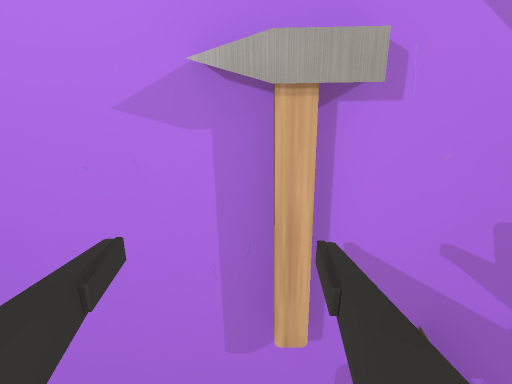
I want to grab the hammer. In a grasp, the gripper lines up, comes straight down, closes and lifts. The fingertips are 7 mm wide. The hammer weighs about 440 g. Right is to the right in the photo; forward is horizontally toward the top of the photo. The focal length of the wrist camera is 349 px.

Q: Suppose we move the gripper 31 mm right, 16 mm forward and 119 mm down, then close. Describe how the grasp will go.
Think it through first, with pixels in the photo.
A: Open fingertips: [250, 118] and [341, 119]
Their height above the table: 6 mm
Way in: clear.
The fingers overlap it by 13 mm from their tips.
Width at the pads: 22 mm
Once gripped, the pads press on it head-on.
Weight: about 440 g
Center of mass: [301, 77], 23 mm horizontally from the middle of where it's gripped
The pads can hold that.
Answer: It's held firmly, and lifts cleanly.

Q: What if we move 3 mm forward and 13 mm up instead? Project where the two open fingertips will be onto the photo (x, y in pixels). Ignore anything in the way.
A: [102, 265] and [325, 269]

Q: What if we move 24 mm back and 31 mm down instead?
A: [163, 262] and [299, 264]
